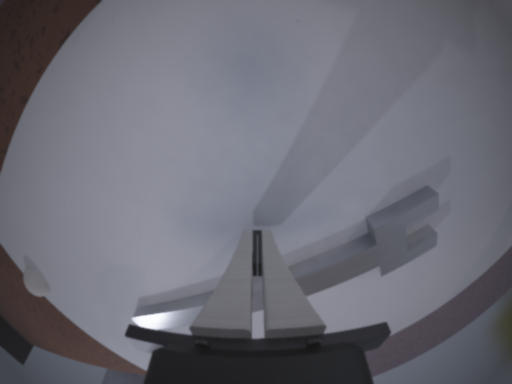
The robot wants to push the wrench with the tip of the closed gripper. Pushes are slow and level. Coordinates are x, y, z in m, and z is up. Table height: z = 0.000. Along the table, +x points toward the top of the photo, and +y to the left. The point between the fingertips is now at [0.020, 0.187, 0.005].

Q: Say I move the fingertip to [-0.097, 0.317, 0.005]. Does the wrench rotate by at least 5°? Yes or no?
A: No

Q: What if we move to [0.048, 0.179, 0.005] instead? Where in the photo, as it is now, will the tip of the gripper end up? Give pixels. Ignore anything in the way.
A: [272, 192]

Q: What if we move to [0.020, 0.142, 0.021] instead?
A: [340, 251]
